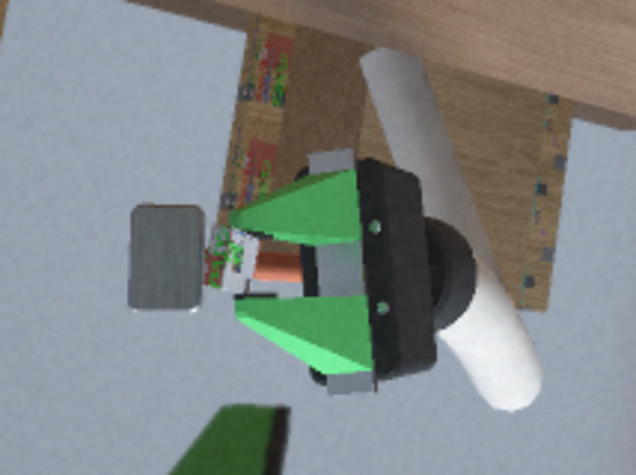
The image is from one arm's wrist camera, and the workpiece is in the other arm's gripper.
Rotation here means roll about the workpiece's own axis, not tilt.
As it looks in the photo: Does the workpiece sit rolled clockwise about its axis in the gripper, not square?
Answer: yes

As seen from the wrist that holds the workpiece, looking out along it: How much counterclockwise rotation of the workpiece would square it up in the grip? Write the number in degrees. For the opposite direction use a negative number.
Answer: -14

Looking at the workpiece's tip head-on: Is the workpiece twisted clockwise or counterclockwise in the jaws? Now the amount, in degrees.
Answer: 14 deg clockwise

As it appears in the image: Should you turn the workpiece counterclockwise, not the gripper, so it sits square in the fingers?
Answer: yes
